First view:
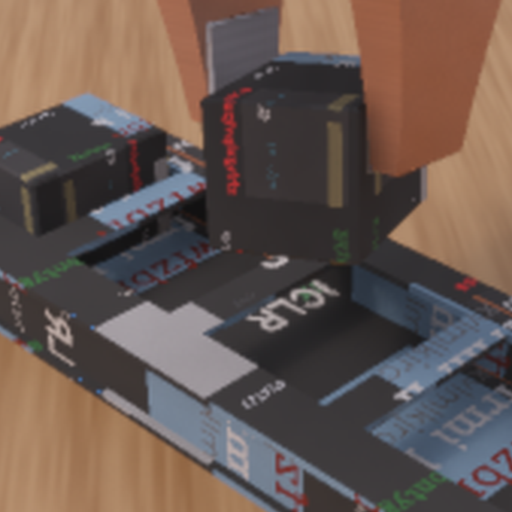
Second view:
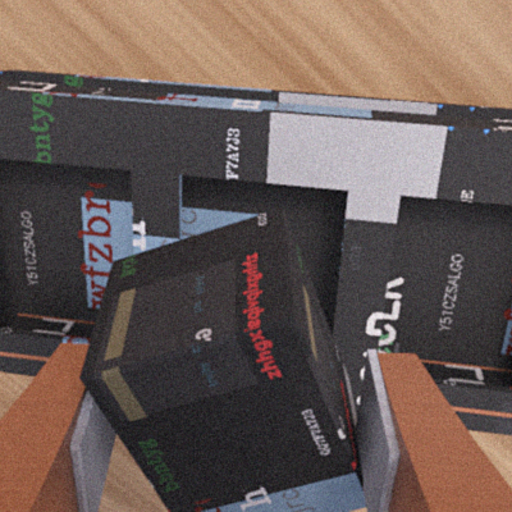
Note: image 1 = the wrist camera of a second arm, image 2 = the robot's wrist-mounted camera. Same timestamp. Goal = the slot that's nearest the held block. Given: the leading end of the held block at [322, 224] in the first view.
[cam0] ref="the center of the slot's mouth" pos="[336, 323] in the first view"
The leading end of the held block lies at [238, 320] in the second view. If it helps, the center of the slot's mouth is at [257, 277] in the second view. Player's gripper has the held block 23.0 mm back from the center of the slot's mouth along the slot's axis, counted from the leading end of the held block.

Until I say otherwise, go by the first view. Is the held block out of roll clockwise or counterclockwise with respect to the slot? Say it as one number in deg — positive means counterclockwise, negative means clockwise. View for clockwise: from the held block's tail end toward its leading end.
22
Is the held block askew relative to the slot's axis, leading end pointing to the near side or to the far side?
Near side
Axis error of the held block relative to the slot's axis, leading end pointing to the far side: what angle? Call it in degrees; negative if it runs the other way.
-11
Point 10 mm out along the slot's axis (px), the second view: [250, 305]
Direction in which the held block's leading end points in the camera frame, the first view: [0.04, 0.88, 0.47]
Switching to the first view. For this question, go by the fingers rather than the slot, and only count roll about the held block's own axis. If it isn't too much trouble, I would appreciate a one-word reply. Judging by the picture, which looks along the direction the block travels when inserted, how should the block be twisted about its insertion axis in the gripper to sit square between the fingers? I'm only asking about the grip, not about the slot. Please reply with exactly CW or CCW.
CW
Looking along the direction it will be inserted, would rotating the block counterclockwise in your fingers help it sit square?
No
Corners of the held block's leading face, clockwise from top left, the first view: [213, 249], [292, 189], [423, 201], [357, 265]
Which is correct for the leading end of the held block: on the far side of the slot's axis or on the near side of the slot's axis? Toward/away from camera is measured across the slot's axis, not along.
Near side
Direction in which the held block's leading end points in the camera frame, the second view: [-0.03, -0.50, 0.87]
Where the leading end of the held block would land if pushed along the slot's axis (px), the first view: [319, 335]
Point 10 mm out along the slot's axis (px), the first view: [338, 277]
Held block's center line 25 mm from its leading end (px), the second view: [237, 449]
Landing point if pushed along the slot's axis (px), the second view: [257, 254]
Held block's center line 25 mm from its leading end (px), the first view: [319, 77]
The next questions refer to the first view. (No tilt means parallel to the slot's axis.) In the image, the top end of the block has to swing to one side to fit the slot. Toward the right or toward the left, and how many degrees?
Toward the right, 2°
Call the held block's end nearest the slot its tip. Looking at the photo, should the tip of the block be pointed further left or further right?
It should be pointed further left.
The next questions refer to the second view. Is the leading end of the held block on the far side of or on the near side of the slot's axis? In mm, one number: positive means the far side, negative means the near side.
-5
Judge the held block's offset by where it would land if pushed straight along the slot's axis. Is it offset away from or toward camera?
Toward
